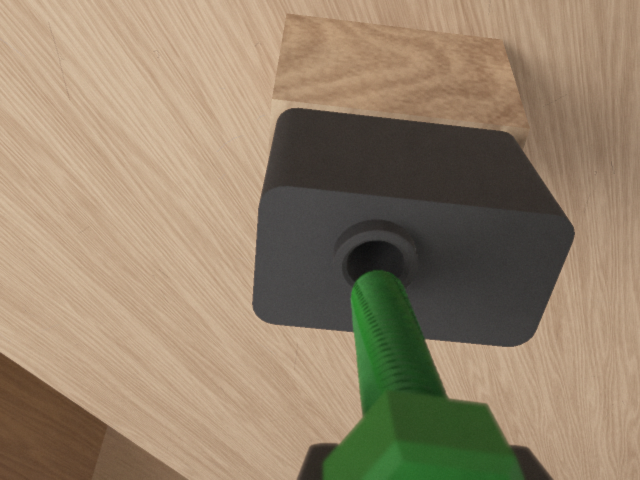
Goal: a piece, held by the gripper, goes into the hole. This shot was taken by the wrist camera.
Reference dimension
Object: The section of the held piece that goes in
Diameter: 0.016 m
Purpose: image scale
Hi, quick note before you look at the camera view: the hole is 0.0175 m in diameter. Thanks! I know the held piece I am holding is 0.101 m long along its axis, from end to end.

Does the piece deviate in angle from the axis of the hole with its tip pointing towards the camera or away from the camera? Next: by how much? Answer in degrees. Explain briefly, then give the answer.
If it were straight, the piece would be seen about 38° from end-on
It's seen about 18° from end-on
Its back end leans 38 - 18 = 20° towards the camera, so its tip points away from the camera
Answer: away, 20°
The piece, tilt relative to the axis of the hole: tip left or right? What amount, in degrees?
left, 2°
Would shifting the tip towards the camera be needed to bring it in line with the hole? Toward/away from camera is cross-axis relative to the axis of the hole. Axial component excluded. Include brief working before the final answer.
Tip at (377,295), hole at (375,267)
Gap along the axis ≈ 8.0 mm
Pushed straight in, it lands at (376,279)
Its miss has a component of 11.6 px away from the camera
Scale that way ≈ 2.71 px/mm
Offset = 11.6 / 2.71 = 4.3 mm
Answer: yes
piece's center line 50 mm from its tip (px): (395,368)
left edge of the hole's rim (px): (346,270)
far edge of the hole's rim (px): (378,290)
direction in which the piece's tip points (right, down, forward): [0.02, -0.21, 0.98]
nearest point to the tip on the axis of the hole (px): (377,283)
